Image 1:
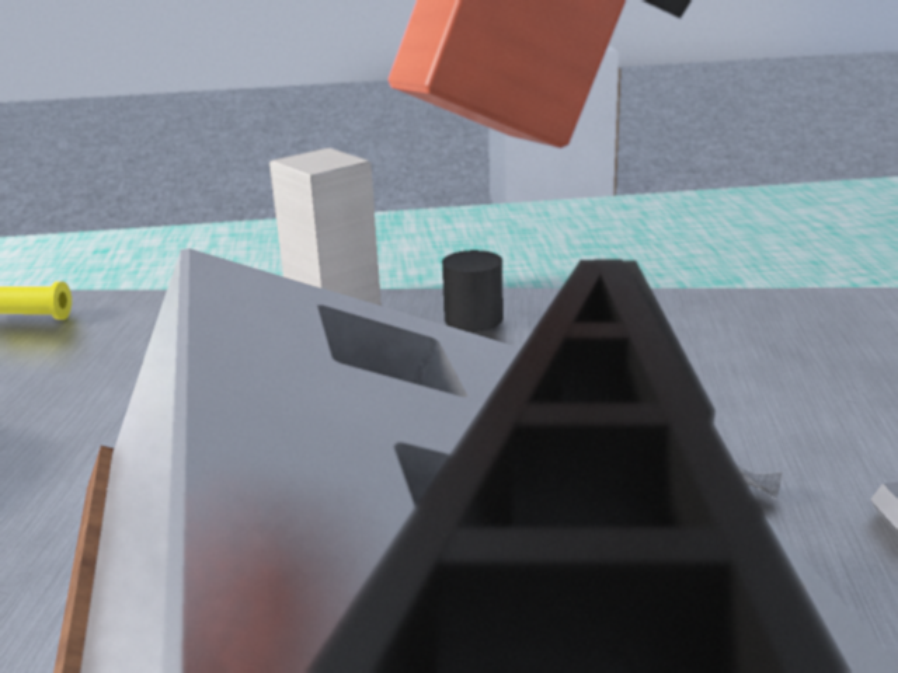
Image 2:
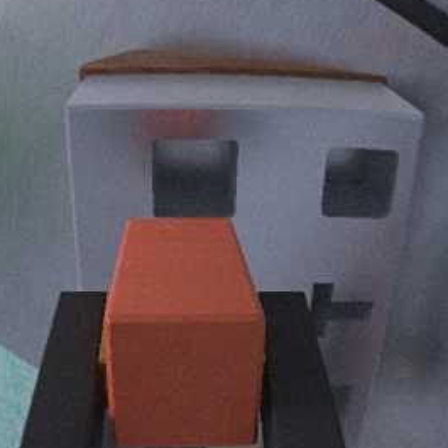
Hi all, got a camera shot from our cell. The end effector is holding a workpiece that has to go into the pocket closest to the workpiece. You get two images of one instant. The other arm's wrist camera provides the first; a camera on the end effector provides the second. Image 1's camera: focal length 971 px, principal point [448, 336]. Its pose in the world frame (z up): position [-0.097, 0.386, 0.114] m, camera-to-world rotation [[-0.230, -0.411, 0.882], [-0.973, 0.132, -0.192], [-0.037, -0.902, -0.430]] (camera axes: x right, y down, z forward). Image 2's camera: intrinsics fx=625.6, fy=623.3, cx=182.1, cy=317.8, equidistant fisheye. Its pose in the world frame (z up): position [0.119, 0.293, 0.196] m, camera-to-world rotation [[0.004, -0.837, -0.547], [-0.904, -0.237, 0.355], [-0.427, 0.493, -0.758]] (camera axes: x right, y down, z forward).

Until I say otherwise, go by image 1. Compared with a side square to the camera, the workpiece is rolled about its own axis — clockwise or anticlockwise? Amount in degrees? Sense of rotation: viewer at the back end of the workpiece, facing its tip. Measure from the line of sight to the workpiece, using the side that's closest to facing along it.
18 deg anticlockwise
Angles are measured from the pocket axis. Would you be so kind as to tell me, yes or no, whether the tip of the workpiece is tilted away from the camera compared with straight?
No
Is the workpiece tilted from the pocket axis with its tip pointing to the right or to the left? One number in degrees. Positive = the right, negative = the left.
+2
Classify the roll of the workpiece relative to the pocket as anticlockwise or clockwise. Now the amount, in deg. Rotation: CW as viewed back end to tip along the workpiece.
0 deg
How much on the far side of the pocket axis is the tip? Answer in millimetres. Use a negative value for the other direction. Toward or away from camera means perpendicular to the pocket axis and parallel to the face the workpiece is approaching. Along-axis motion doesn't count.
-7
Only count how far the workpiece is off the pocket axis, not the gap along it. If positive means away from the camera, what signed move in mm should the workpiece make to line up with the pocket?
+7 mm
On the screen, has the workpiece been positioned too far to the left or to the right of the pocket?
It has been positioned too far to the left.
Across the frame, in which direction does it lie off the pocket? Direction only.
left
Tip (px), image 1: [472, 116]
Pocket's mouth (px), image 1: [390, 349]
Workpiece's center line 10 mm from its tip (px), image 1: [496, 54]
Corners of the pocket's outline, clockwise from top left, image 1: [316, 302], [437, 338], [469, 399], [333, 361]
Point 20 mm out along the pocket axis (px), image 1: [433, 247]
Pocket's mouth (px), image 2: [194, 179]
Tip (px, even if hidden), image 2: [179, 266]
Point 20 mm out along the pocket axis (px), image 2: [196, 205]
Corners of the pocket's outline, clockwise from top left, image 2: [151, 139], [238, 140], [235, 218], [153, 217]
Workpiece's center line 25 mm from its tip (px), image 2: [181, 309]
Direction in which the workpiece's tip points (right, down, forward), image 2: [-0.02, -0.41, 0.91]
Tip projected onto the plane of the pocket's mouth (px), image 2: [180, 197]
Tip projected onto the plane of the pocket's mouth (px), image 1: [373, 357]
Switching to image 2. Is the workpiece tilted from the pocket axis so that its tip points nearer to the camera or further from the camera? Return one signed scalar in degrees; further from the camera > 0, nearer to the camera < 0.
+9
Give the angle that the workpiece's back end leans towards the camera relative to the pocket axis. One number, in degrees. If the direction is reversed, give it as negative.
+9
